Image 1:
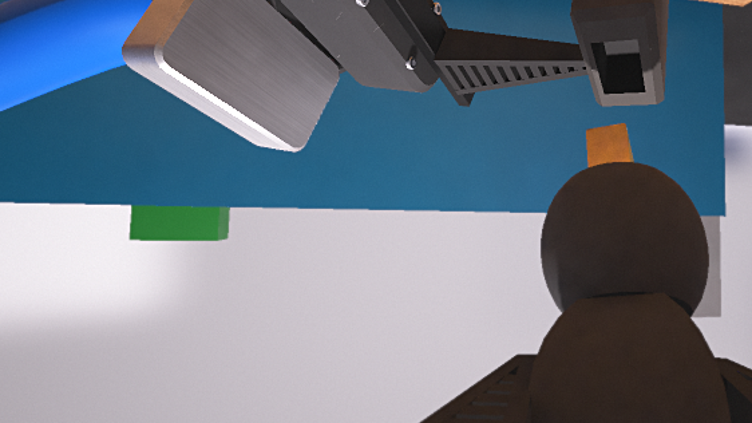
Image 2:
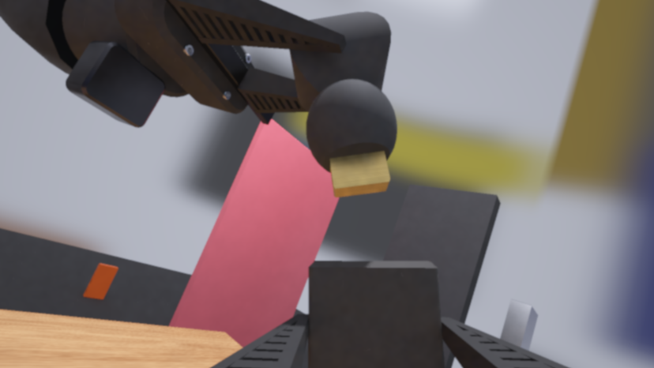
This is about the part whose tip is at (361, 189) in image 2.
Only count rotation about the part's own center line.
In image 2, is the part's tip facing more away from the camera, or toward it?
toward
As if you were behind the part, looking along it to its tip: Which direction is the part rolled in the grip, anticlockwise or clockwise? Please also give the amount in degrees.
anticlockwise, 13°
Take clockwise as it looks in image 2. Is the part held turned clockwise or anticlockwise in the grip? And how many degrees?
clockwise, 13°
